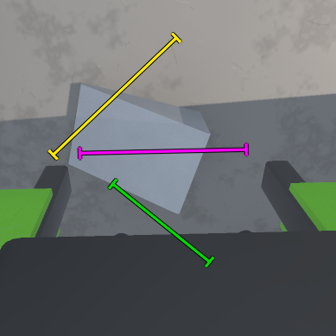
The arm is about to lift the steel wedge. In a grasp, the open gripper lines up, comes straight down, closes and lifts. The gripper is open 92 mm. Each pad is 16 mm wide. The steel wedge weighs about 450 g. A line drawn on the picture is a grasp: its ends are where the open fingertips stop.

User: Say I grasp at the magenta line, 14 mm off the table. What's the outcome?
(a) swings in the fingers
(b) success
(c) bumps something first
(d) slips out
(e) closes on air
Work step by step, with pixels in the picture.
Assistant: Open fingertips: [79, 153] and [246, 149]
Way in: clear.
The fingers overlap it by 17 mm from their tips.
They meet a corner or a slope.
That's too steep for friction to hold.
Answer: d
